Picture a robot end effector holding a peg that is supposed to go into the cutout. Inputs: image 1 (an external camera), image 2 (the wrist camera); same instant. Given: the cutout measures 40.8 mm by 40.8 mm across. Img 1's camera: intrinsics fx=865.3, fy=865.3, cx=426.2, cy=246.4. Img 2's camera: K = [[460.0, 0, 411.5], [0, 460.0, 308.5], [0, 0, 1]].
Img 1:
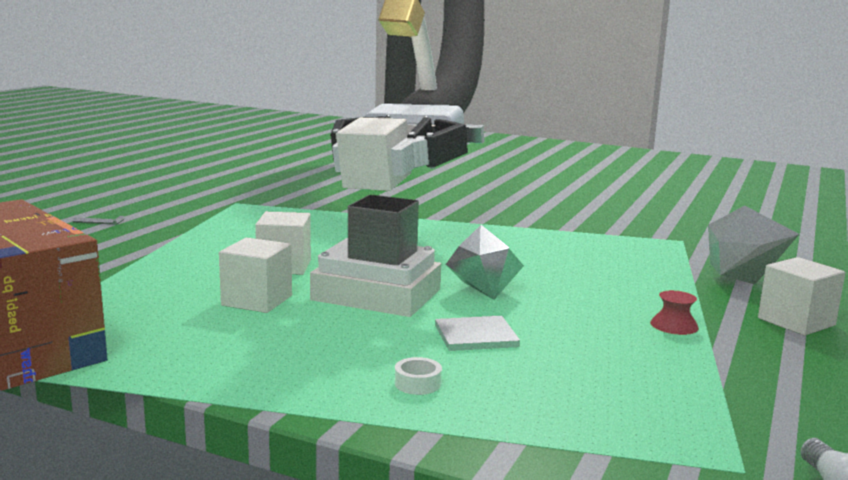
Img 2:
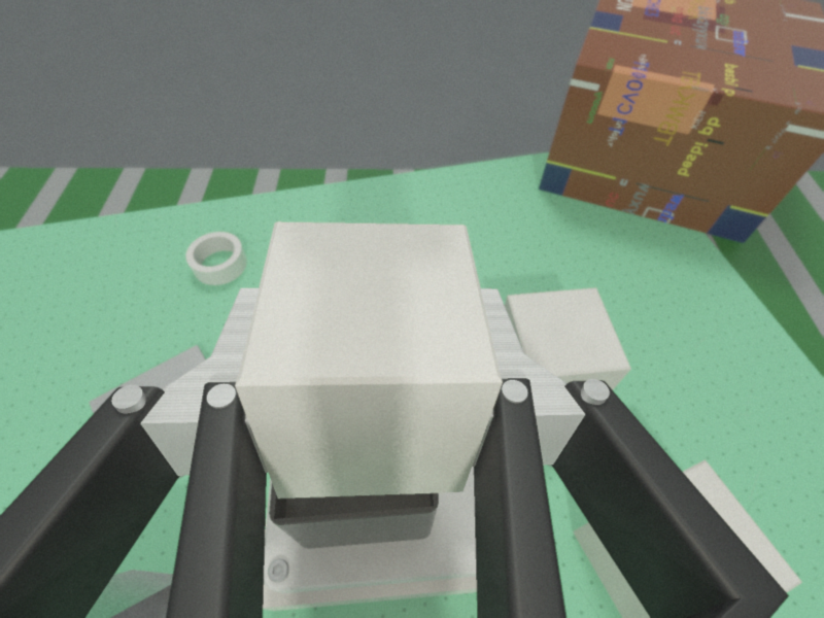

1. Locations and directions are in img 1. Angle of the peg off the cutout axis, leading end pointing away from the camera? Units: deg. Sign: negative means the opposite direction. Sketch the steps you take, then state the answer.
If it were straight, the peg would be seen about 77° from end-on
It's seen about 71° from end-on
Its top leans 77 - 71 = 6° closer to the camera, so its leading end points farther from the camera
=> +6
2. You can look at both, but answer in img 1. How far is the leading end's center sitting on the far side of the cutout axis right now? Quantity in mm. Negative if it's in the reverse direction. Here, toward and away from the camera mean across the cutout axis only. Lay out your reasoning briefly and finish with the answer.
Img 1: leading end at (377, 180), cutout at (383, 203)
Img 2: leading end at (372, 415), cutout at (354, 434)
Let g be the gap along the axis, d the offset away from img 1's camera, and s the offset to the right in img 1
s ≈ -4.9 mm
In img 1 it looks 17.2 mm out along the axis: 0.97 g + 0.25 d = 17.2
In img 2 it looks 3.3 mm out along the axis: 0.35 g - 0.92 d - 0.16 s = 3.3
Solving: g = 16.8 mm, d = 3.7 mm
=> +3.7
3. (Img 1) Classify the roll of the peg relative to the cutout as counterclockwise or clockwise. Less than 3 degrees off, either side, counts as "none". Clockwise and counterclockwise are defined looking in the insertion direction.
none
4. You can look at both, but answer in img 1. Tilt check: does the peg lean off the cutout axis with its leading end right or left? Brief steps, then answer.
Leading end at (377, 180)
30 mm back along its center line: (373, 143)
If it were straight, that would be at (378, 142)
The difference has a component of 4.5 px left
At about 1.31 px/mm, that's 4.5 / 1.31 = 3.4 mm
Its top leans asin(3.4 / 30) = 7° that way, so its leading end points right
=> Right
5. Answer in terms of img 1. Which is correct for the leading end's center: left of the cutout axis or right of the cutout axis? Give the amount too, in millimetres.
4.9 mm left
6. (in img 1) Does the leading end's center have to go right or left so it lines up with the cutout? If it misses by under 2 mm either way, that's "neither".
Right
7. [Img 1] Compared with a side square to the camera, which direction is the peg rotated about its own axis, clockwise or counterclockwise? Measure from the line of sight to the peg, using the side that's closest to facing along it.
Clockwise
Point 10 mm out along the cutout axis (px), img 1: (383, 190)
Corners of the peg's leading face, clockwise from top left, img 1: (344, 188), (366, 171), (410, 173), (390, 191)
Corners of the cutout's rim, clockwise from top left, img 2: (286, 374), (420, 365), (434, 506), (273, 519)
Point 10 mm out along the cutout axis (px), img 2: (350, 421)
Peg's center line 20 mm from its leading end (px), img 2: (372, 367)
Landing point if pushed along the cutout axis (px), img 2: (375, 438)
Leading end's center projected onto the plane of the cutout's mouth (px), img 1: (377, 201)
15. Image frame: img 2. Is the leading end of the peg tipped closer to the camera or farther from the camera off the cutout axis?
Closer
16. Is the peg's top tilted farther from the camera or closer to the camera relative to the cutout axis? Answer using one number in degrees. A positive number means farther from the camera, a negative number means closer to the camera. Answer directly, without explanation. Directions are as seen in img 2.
+8
